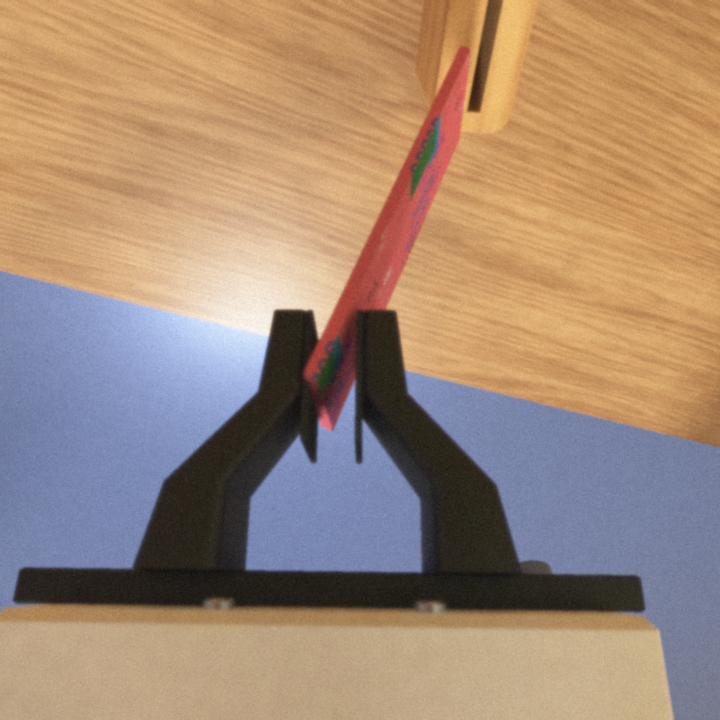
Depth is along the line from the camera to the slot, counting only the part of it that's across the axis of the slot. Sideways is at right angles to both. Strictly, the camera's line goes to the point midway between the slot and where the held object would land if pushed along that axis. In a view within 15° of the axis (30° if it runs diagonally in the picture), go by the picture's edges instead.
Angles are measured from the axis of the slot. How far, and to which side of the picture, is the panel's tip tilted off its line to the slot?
32° to the right
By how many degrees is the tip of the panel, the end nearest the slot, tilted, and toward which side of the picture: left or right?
32° to the right
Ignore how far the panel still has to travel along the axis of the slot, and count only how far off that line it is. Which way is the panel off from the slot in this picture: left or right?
left
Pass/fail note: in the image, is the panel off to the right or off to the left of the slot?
Off to the left
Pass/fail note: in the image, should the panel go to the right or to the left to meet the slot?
To the right
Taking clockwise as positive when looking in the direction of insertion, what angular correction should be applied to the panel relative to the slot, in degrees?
4°
